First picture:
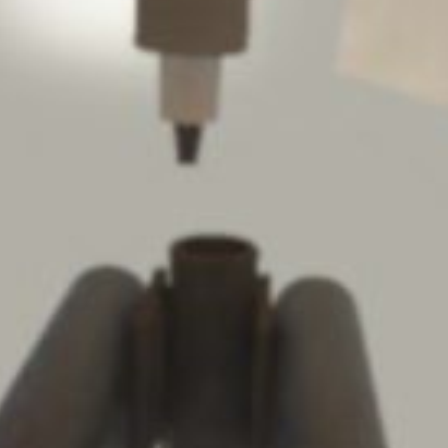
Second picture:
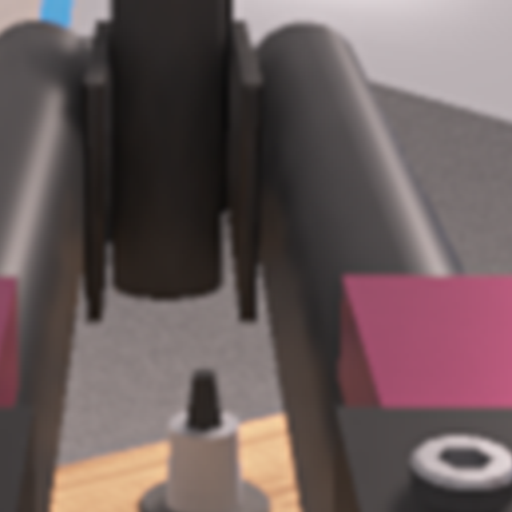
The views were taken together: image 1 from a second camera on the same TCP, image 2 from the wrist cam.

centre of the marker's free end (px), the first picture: (187, 163)
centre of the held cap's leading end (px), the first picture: (214, 246)
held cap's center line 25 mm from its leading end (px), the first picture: (209, 417)
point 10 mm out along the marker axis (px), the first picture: (185, 237)
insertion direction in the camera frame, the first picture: [0.05, -0.96, -0.29]
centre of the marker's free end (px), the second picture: (204, 373)
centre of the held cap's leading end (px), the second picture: (167, 286)
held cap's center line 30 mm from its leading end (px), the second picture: (166, 10)
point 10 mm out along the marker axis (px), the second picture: (203, 286)
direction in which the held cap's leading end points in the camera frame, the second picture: [0.00, 0.99, 0.14]
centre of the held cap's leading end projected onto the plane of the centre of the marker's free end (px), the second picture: (168, 379)
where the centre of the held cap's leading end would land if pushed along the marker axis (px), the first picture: (216, 167)

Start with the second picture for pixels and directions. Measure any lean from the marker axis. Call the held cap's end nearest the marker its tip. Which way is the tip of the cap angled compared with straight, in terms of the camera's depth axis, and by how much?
Toward the camera, 4°

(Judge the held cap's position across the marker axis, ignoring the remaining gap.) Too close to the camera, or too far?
Too close.

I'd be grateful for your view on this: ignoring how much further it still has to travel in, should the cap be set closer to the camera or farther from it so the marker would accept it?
farther

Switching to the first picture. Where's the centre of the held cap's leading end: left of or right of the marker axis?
right

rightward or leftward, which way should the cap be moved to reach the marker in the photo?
leftward
